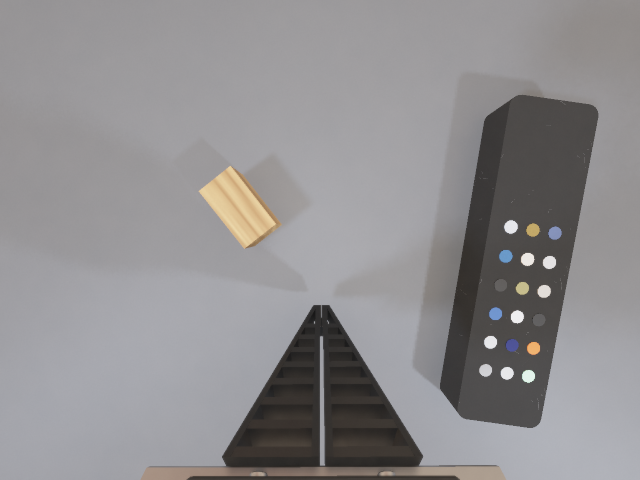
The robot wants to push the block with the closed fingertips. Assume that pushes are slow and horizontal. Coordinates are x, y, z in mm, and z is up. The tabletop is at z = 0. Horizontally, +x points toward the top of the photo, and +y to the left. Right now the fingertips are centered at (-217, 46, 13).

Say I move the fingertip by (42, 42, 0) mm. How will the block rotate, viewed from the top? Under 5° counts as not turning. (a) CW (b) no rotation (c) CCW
a

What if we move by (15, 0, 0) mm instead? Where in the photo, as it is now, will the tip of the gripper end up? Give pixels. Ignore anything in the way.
(321, 284)

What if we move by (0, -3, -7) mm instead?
(327, 305)
